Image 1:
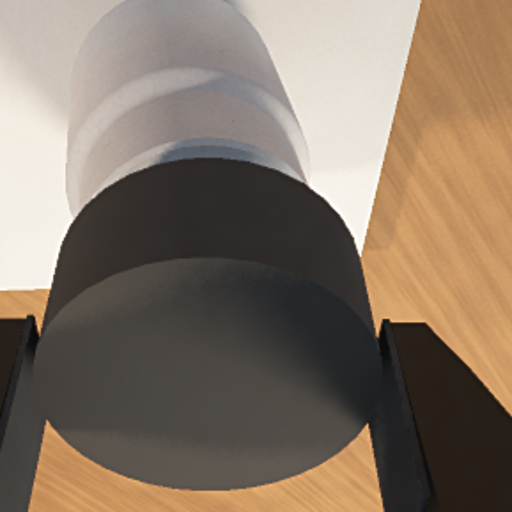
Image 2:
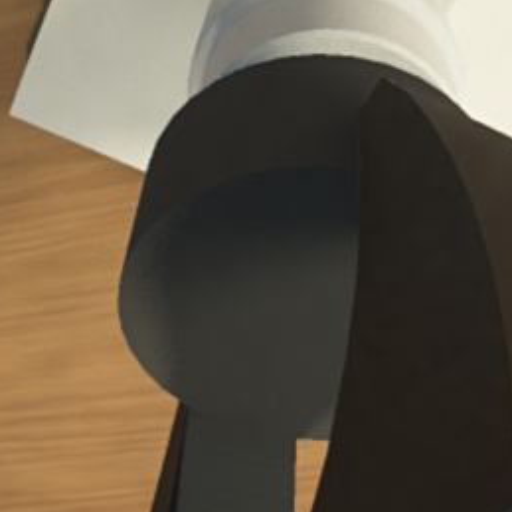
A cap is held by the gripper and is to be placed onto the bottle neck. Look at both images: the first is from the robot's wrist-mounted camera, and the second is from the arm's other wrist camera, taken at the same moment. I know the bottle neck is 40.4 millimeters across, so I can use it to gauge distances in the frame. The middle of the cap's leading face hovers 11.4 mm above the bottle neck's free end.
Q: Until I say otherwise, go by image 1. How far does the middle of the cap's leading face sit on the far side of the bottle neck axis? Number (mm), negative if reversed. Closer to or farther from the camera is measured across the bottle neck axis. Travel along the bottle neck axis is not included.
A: -1.2
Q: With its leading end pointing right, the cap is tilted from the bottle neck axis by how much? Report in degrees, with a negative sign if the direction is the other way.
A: 7
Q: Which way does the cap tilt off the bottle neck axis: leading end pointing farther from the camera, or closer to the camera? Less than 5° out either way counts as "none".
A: none
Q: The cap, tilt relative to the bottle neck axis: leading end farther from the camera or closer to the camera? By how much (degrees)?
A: closer, 1°
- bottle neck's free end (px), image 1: (201, 255)
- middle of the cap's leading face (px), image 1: (208, 292)
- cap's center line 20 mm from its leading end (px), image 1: (207, 390)
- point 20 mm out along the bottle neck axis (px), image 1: (215, 335)
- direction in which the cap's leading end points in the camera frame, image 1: [0.01, -0.74, 0.67]
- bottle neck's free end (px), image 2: (329, 164)
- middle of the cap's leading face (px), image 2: (321, 205)
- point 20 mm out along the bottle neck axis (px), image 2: (331, 248)
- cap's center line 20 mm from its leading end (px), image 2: (320, 322)
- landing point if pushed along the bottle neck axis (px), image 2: (321, 160)
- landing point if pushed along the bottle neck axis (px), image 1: (201, 248)
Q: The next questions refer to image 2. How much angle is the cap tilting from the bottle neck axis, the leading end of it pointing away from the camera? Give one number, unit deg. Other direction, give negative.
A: -7
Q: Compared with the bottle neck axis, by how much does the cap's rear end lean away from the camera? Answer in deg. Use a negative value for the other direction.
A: 7
